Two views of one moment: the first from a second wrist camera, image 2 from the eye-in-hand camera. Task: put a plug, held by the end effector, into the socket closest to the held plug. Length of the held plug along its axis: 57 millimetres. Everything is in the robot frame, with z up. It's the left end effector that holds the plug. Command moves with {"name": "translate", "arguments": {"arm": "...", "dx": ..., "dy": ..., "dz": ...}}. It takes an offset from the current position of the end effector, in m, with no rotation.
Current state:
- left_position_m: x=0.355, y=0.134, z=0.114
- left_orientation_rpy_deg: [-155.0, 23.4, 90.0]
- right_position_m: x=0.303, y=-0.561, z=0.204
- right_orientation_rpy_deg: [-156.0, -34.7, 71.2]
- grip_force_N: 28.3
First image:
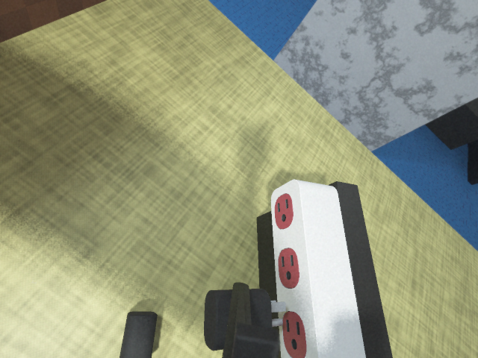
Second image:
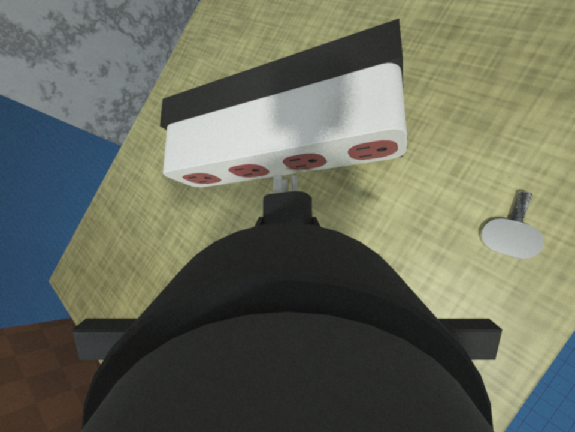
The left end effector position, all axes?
x=0.355, y=0.134, z=0.114
